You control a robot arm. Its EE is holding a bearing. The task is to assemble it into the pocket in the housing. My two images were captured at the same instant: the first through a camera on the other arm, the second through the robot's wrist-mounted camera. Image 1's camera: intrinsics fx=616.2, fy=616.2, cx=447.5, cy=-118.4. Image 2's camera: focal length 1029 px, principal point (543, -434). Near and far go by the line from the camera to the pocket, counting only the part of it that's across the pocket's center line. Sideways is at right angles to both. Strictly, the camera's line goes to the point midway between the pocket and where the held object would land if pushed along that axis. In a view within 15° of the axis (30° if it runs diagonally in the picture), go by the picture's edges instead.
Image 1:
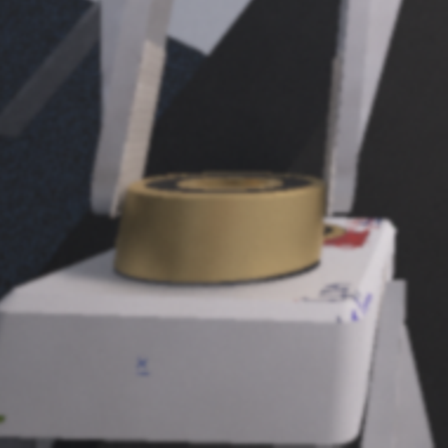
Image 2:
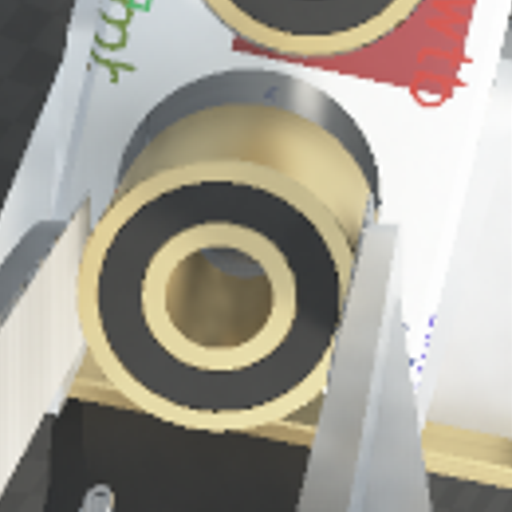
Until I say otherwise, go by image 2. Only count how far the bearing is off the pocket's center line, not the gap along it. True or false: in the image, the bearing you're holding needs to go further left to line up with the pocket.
True
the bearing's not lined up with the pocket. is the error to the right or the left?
to the right
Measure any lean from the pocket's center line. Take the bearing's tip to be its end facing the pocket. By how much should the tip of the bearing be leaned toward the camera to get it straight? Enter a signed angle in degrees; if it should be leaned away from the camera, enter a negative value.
-2°
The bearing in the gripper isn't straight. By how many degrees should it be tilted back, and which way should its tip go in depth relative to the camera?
2°, tip away from the camera
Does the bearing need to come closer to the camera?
Yes.
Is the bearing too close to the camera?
No.
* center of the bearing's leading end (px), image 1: (222, 255)
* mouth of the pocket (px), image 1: (221, 262)
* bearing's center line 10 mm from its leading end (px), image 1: (230, 193)
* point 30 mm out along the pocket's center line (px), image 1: (246, 90)
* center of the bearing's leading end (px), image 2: (245, 229)
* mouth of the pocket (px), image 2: (248, 198)
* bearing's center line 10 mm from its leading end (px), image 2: (223, 286)
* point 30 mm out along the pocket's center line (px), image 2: (175, 381)
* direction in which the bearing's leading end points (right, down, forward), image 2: [-0.01, -0.06, 1.00]
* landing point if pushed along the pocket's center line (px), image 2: (248, 221)
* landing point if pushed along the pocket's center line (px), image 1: (220, 266)
